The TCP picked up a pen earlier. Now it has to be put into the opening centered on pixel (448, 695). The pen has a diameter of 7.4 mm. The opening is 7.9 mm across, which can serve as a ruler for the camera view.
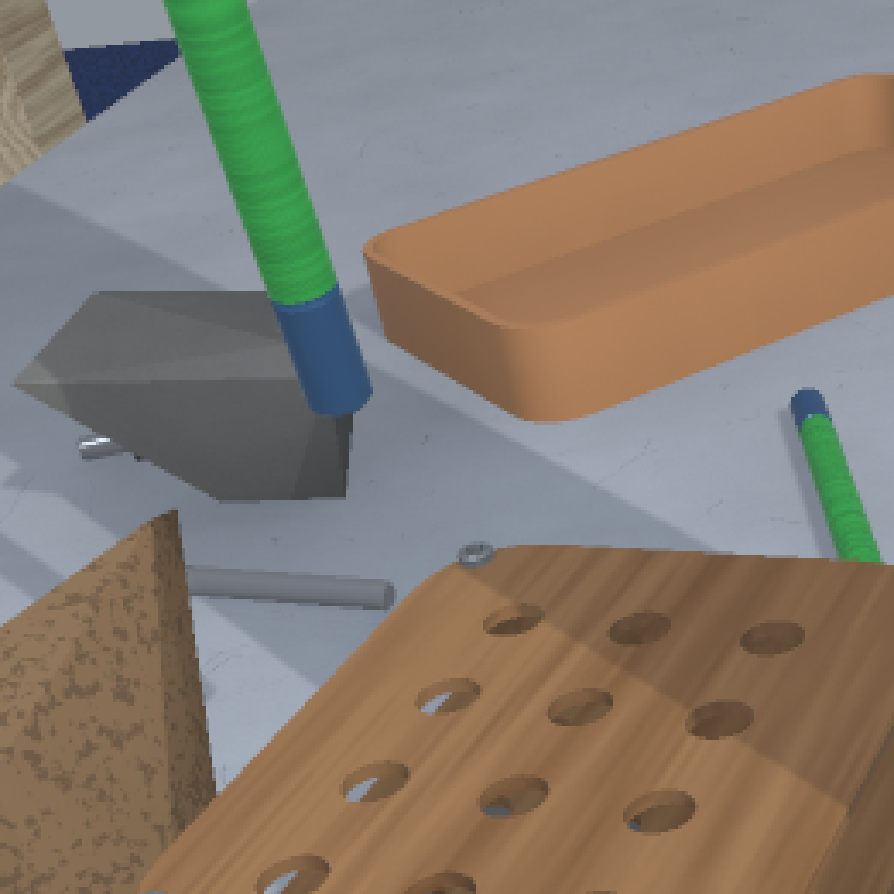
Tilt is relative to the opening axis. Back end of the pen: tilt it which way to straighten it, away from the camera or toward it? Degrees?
Away from the camera, 9°
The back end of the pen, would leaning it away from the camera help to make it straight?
Yes
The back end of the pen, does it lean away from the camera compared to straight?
No
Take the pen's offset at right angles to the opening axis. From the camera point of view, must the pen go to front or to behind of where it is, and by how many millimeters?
To front, 6 mm
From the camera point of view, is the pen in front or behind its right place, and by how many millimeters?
Behind, 6 mm
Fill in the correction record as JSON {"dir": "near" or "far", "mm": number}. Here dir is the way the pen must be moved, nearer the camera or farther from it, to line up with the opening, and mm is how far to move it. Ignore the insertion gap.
{"dir": "near", "mm": 6}
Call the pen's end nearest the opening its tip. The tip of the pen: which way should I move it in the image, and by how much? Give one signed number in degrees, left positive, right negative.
2°
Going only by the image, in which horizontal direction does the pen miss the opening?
Leftward
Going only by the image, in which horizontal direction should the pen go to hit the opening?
Rightward
